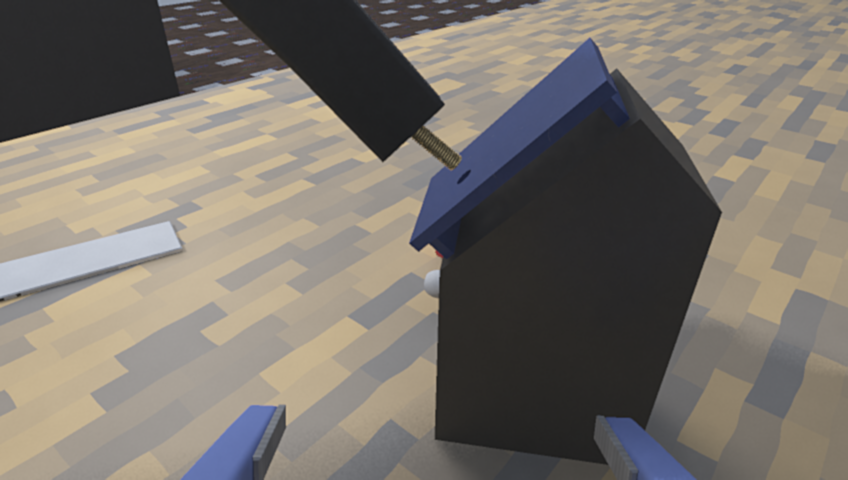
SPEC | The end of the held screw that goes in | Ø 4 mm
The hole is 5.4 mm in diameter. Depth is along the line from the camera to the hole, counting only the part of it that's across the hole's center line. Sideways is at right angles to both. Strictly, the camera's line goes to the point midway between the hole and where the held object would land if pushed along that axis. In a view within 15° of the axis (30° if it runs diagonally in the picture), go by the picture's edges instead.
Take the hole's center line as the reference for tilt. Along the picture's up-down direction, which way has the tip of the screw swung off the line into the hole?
Upward
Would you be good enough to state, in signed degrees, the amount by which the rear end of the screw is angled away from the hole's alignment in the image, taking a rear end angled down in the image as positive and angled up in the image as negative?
+4°
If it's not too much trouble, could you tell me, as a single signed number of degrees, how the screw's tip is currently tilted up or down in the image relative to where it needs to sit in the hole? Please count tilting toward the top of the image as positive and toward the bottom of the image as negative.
+4°
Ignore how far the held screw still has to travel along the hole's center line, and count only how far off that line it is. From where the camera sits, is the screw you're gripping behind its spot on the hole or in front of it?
In front
